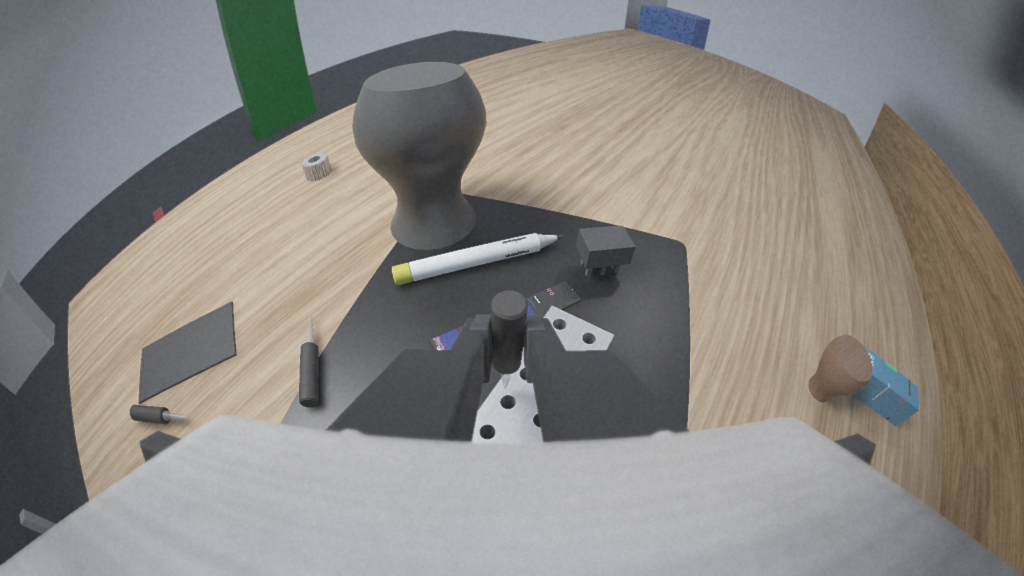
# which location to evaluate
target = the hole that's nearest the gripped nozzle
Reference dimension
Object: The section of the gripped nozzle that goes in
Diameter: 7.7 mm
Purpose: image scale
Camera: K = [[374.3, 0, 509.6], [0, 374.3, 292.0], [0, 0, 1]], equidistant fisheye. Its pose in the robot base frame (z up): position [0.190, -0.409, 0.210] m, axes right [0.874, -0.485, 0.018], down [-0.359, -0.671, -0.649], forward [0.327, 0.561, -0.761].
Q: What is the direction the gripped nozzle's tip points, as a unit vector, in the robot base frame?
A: [0.00, 0.03, -1.00]

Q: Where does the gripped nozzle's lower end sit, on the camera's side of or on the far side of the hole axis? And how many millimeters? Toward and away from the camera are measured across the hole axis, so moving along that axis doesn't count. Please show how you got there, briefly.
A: Tip at (505, 387), hole at (508, 402)
Gap along the axis ≈ 5.3 mm
Pushed straight in, it lands at (505, 391)
Its miss has a component of 10.2 px away from the camera
Scale that way ≈ 1.73 px/mm
Offset = 10.2 / 1.73 = 5.9 mm
=> 5.9 mm to the far side

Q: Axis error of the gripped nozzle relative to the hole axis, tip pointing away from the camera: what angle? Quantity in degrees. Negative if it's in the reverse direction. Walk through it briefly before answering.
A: If it were straight, the gripped nozzle would be seen about 26° from end-on
It's seen about 25° from end-on
Its top leans 26 - 25 = 1° towards the camera, so its tip points away from the camera
=> +1

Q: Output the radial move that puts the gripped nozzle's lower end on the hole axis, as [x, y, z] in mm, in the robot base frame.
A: [-1.6, -5.9, 0.0]

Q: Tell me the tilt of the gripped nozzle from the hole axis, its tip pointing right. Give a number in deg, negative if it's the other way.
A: -1

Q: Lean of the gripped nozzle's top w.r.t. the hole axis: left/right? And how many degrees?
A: 1 degree right

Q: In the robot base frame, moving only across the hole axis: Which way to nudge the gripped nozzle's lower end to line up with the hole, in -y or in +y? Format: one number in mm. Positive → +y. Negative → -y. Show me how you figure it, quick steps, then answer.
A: Move right ≈ 1.6 mm, along [0.87, -0.50, 0.00]
Move away from the camera ≈ -5.9 mm, along [0.50, 0.87, 0.00]
y: 1.6 × -0.5 + -5.9 × 0.87 = -5.9 mm
=> -5.9

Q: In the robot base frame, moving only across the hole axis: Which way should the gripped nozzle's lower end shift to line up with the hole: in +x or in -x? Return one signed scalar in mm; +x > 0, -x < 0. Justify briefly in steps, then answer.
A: Move right ≈ 1.6 mm, along [0.87, -0.50, 0.00]
Move away from the camera ≈ -5.9 mm, along [0.50, 0.87, 0.00]
x: 1.6 × 0.87 + -5.9 × 0.5 = -1.6 mm
=> -1.6
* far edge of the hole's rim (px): (508, 395)
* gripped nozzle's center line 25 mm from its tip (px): (506, 364)
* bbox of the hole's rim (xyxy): [500, 395, 515, 409]
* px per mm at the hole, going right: 1.9
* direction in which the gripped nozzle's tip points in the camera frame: [-0.03, 0.63, 0.77]
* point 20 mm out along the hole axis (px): (508, 385)
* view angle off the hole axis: 24 degrees
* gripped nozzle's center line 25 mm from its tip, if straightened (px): (505, 363)
